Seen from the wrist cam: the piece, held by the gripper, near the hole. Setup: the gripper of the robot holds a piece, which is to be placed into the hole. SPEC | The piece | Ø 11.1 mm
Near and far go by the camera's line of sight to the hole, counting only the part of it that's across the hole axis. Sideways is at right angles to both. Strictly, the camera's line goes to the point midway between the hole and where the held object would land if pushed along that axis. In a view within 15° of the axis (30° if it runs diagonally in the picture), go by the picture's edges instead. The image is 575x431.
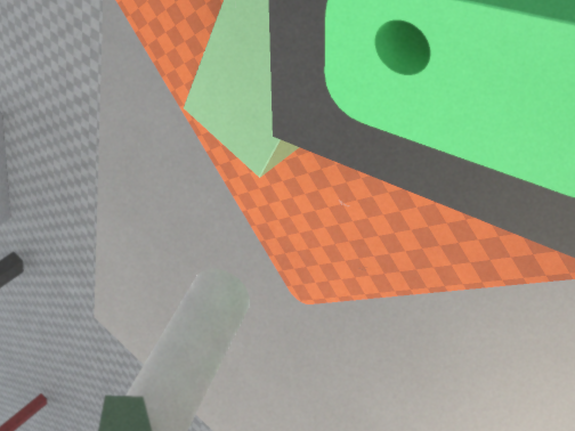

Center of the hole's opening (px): (401,47)
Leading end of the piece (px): (223,289)
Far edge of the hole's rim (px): (383,63)
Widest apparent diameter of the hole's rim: 61 px
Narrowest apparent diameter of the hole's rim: 49 px
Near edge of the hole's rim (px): (421,30)
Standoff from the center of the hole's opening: 49 mm
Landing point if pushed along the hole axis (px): (366,166)
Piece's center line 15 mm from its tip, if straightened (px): (168,336)
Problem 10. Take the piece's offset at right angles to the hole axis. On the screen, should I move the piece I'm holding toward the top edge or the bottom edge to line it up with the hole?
top
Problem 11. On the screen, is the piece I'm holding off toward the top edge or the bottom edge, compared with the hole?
bottom
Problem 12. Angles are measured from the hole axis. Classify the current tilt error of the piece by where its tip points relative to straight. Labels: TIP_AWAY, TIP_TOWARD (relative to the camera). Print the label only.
TIP_AWAY
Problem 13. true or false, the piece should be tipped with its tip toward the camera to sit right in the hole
true
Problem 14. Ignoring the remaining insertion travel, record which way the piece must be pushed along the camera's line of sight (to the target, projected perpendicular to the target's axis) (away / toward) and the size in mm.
Toward, 29 mm
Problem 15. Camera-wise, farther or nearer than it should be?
Farther
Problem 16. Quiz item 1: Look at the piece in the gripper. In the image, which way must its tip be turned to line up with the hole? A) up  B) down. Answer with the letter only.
B
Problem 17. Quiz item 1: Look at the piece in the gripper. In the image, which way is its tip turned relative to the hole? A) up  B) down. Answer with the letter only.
A
